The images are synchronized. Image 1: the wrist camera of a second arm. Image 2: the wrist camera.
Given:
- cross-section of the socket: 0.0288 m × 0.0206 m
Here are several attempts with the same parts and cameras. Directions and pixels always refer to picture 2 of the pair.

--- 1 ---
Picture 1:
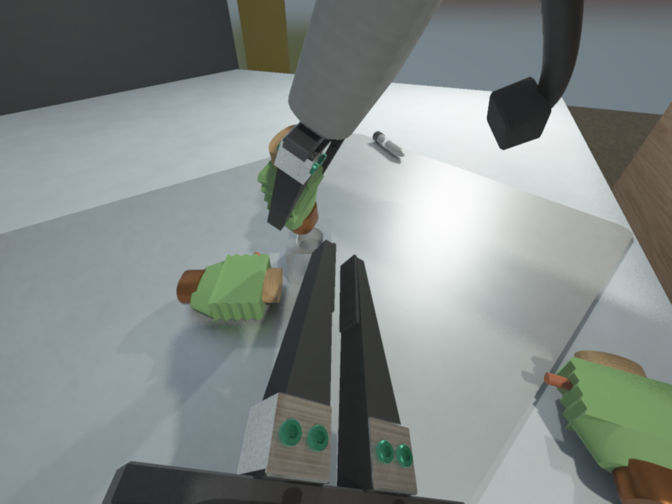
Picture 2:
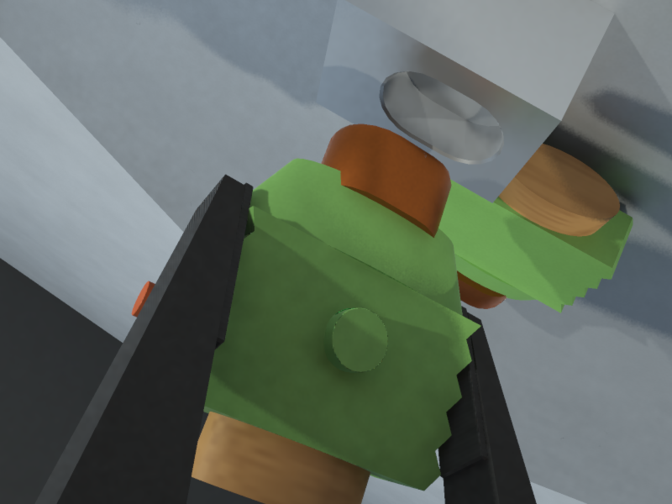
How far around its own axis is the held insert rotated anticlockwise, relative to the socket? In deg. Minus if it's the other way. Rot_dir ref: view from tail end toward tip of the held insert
-22

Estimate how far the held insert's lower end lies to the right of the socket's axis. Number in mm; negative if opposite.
-4.2

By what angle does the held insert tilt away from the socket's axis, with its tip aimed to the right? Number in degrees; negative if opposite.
-11

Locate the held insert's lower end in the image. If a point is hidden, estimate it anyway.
(392, 159)

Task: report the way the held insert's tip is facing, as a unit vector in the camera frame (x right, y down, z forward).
[0.32, -0.89, 0.33]

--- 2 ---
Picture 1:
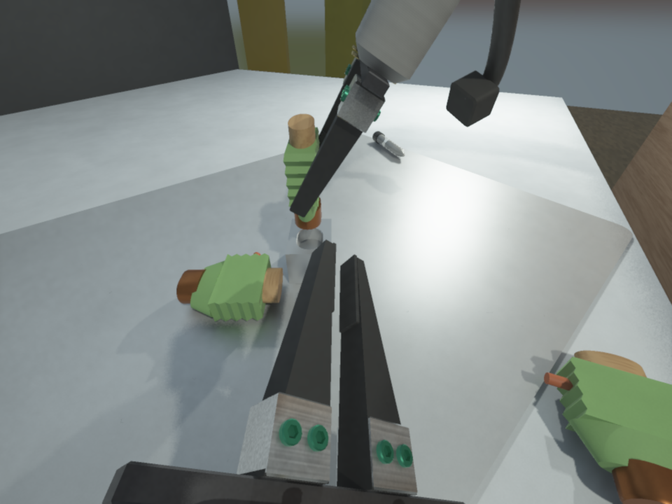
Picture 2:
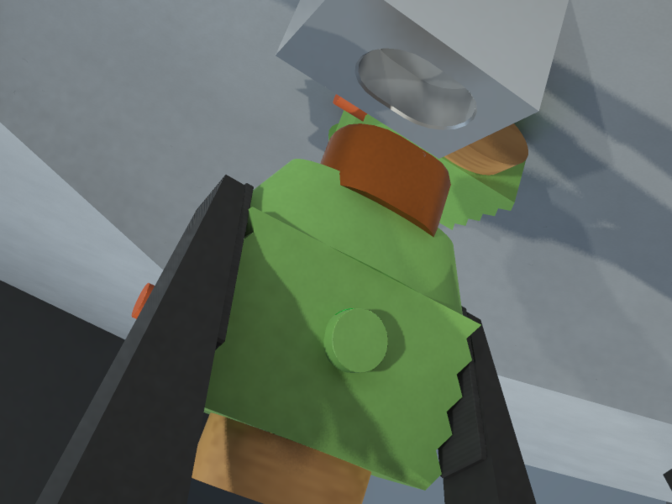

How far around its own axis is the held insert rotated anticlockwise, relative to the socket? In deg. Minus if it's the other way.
0

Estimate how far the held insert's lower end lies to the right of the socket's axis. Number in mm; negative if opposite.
0.0

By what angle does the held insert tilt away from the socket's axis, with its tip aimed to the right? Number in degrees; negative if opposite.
0

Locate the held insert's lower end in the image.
(391, 159)

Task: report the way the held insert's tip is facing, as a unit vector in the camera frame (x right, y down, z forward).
[0.32, -0.89, 0.33]

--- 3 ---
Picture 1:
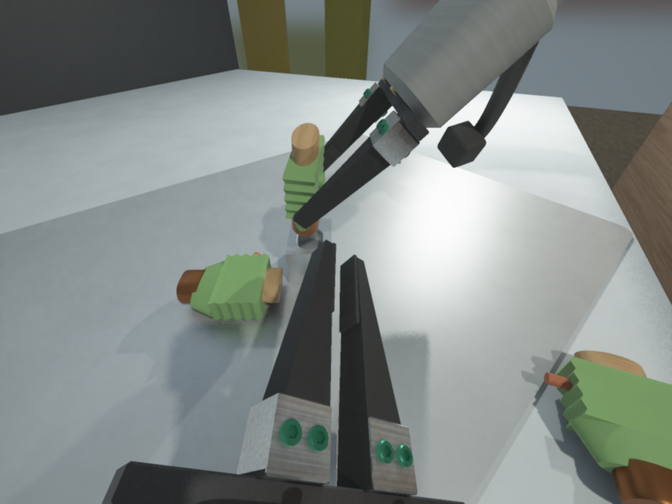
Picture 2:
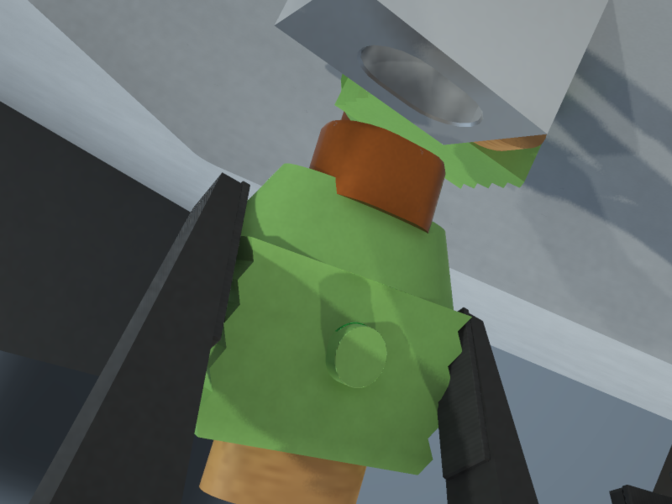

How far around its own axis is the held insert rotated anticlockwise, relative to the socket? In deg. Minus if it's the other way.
-5

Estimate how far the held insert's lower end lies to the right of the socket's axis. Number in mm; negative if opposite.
-1.1

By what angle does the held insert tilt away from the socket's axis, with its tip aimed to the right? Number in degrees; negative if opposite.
-9

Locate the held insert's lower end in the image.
(385, 147)

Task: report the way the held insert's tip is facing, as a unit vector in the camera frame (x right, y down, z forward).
[0.29, -0.95, 0.12]

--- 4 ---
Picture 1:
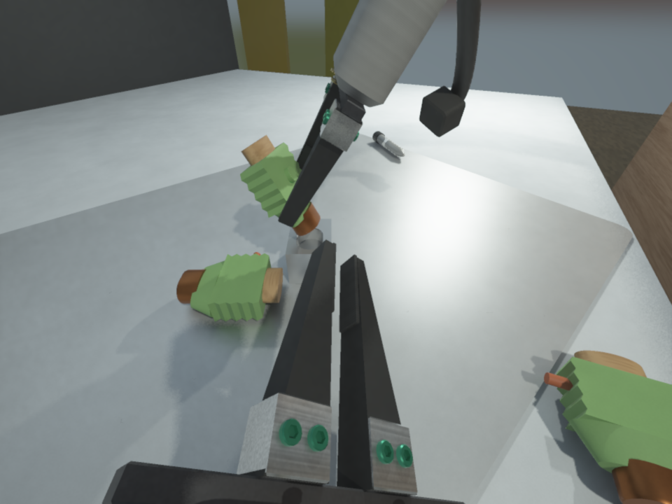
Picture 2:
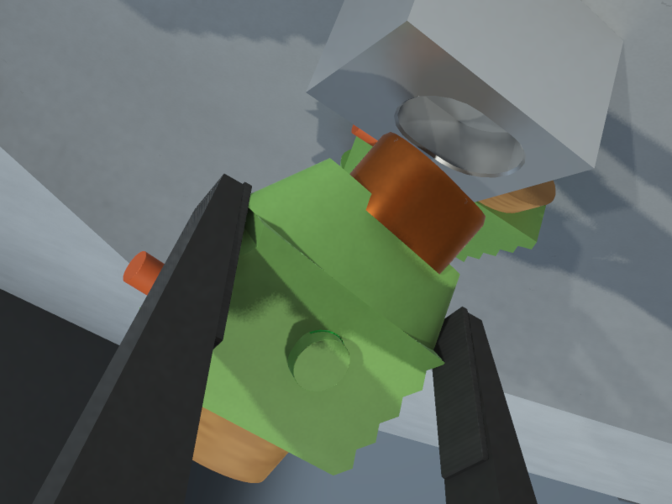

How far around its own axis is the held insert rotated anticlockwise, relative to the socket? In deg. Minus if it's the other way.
-8

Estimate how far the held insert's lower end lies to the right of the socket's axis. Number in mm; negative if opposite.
-2.0

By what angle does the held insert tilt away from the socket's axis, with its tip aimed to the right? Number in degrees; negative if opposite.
23

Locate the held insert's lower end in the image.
(437, 176)

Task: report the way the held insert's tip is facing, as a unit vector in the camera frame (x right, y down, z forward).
[0.65, -0.75, -0.06]

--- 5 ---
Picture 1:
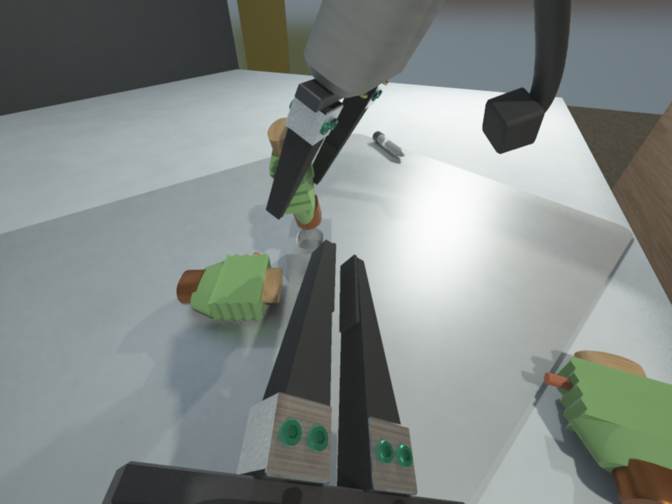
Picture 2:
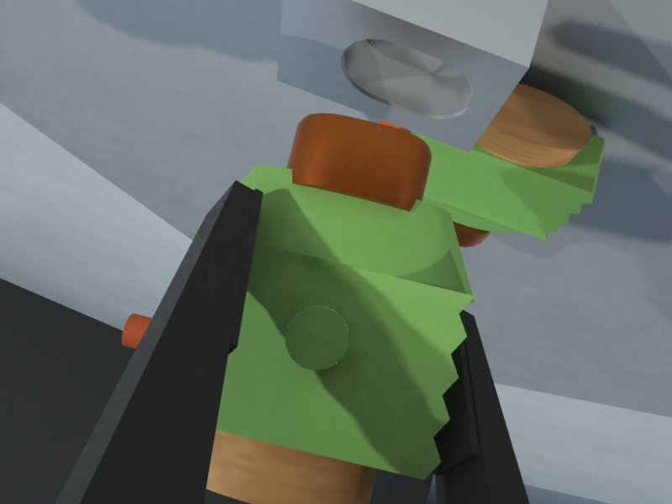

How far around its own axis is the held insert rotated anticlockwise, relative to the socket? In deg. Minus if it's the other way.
3

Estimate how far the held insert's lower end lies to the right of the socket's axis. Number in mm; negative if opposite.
-4.0

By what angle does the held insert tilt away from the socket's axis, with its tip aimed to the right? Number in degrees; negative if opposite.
-6

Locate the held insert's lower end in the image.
(365, 137)

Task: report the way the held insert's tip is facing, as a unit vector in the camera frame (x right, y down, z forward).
[0.23, -0.96, 0.15]
